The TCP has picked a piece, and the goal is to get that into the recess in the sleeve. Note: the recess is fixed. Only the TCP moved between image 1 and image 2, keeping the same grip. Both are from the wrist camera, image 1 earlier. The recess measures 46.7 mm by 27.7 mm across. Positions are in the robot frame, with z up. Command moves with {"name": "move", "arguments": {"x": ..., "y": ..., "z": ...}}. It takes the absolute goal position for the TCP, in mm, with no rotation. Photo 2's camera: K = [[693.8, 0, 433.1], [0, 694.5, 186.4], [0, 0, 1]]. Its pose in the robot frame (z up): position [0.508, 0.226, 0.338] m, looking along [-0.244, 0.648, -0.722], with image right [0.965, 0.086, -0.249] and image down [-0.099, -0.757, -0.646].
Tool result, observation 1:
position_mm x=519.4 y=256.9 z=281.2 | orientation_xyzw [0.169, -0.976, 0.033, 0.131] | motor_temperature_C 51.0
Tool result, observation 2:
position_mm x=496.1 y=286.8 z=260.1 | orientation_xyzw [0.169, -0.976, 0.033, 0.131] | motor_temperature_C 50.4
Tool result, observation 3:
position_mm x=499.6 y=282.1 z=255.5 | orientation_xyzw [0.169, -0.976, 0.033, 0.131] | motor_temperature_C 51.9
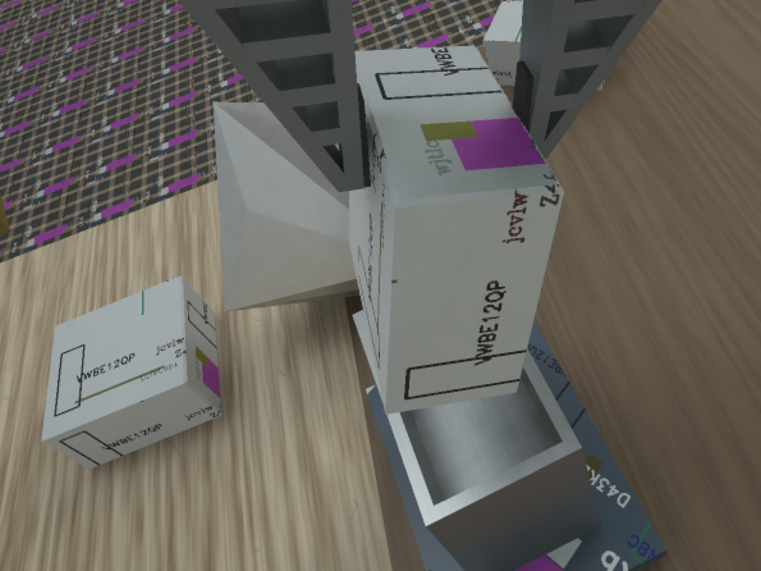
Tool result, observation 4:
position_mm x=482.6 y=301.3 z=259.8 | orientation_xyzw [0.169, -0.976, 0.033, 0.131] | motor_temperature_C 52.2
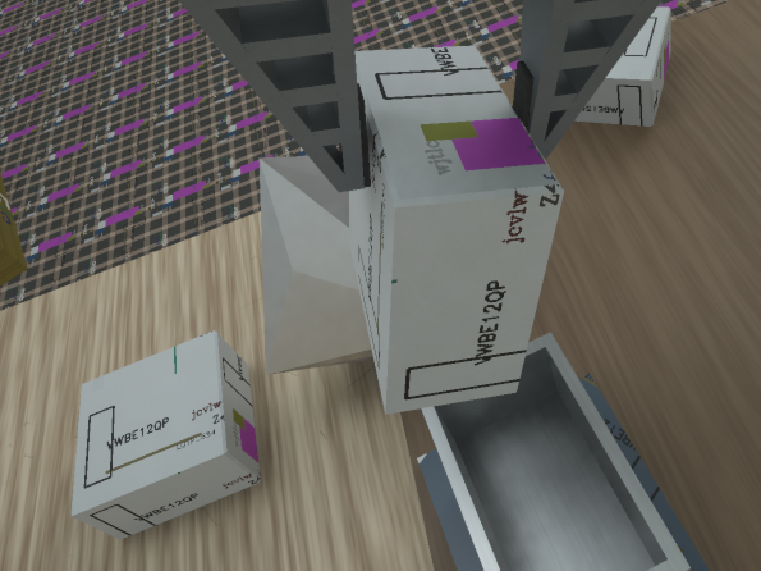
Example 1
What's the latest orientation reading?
[0.169, -0.976, 0.033, 0.131]
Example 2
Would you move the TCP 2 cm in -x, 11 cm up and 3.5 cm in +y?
{"name": "move", "arguments": {"x": 462.6, "y": 336.3, "z": 369.8}}
